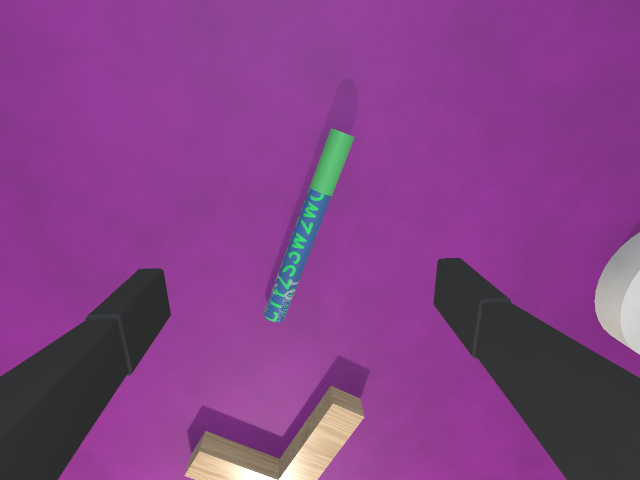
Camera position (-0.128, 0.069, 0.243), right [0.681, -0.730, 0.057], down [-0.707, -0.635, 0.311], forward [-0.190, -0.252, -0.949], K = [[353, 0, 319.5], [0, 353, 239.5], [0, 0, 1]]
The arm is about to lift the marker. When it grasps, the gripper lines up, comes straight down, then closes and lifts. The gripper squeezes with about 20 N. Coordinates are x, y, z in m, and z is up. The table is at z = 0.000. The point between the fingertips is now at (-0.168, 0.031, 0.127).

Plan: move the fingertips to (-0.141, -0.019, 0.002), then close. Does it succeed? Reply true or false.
false

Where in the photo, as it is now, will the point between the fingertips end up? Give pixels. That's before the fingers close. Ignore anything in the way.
(377, 227)

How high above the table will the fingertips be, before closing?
0.002 m

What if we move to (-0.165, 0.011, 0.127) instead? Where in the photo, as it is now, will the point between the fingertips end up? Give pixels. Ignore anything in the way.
(346, 314)

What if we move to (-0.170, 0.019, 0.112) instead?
(320, 290)

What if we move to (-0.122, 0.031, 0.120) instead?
(389, 191)

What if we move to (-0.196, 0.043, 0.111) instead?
(235, 298)

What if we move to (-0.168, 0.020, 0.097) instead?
(320, 272)

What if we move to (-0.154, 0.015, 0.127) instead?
(361, 288)
